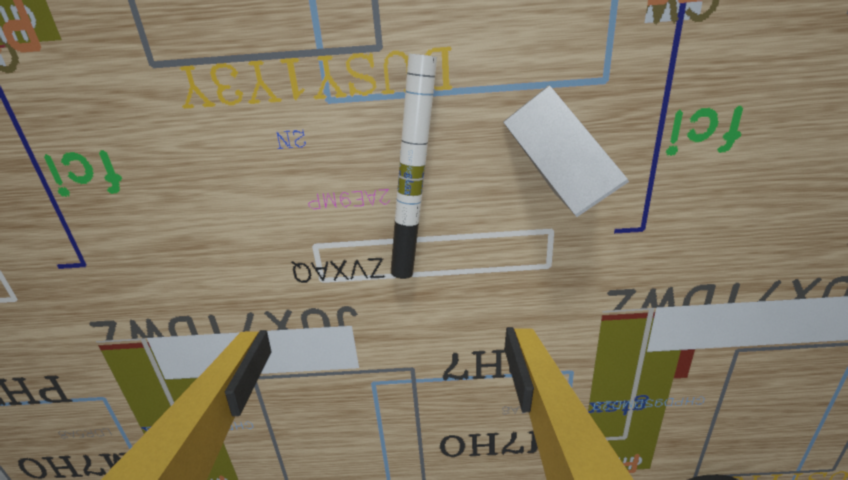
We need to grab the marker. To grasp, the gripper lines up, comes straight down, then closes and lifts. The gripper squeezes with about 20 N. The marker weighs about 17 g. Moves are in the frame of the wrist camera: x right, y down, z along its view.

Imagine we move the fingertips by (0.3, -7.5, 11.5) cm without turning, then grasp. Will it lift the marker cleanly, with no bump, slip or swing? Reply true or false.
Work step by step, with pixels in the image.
Open fingertips: (353, 156) and (468, 155)
Their height above the table: 2.9 cm
Way in: clear.
Between the pads: nothing. They close 1.3 cm short of it.
Answer: false

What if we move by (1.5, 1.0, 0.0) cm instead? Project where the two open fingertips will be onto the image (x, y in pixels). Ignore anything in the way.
(323, 377) and (558, 374)

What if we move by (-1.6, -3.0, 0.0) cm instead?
(214, 232) and (448, 230)

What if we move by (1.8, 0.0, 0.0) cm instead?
(333, 340) and (568, 337)

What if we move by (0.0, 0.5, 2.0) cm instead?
(293, 341) and (492, 338)

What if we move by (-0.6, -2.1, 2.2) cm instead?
(278, 260) and (474, 258)

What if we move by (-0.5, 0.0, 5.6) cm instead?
(309, 306) and (464, 304)
